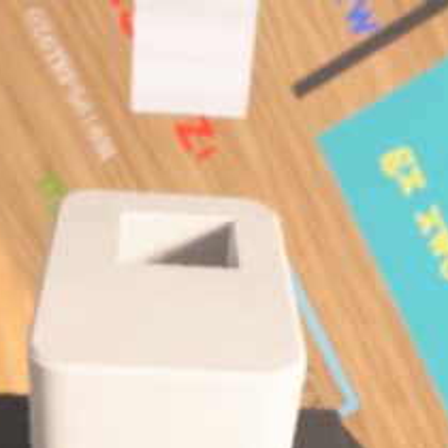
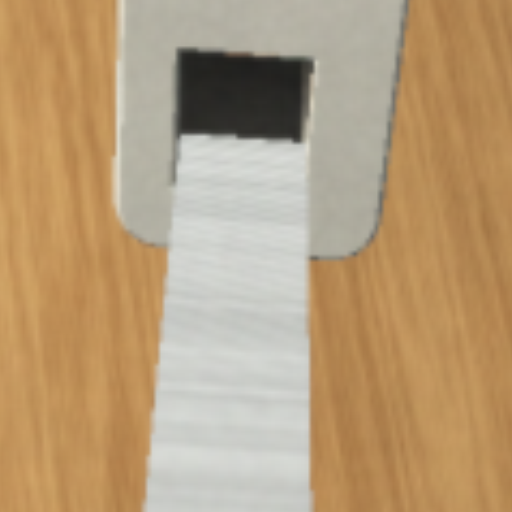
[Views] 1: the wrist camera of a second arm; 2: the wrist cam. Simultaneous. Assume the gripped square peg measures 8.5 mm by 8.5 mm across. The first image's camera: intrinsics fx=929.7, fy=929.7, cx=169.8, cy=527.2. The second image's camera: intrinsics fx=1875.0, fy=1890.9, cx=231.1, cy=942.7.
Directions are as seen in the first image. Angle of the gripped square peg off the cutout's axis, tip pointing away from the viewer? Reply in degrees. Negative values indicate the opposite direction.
+0.2
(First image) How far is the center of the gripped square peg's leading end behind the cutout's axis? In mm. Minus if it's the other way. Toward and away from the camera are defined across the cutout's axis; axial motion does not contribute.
+0.2
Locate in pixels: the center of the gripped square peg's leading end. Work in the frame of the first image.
(187, 97)
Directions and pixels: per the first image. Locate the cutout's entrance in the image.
(178, 239)
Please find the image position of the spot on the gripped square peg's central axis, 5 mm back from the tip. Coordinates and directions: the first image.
(192, 27)
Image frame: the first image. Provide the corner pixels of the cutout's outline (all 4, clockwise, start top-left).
(124, 212), (231, 218), (237, 267), (120, 261)
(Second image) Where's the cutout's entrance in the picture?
(242, 124)
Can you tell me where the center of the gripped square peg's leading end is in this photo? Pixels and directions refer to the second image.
(238, 198)
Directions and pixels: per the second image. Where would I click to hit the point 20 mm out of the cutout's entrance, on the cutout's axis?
(236, 253)
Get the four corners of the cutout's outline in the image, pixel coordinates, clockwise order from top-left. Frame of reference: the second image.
(179, 50), (314, 61), (301, 194), (173, 184)
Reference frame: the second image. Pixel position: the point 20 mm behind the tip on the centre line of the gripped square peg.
(232, 344)
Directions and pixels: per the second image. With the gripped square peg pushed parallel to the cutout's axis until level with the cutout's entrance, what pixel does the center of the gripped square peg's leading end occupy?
(241, 126)
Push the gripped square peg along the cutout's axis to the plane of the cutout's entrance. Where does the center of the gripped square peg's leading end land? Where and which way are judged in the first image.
(178, 238)
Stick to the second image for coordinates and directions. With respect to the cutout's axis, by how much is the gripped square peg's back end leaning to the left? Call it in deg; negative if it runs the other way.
0.0
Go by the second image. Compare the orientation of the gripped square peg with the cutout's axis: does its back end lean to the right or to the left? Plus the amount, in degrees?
0.0°
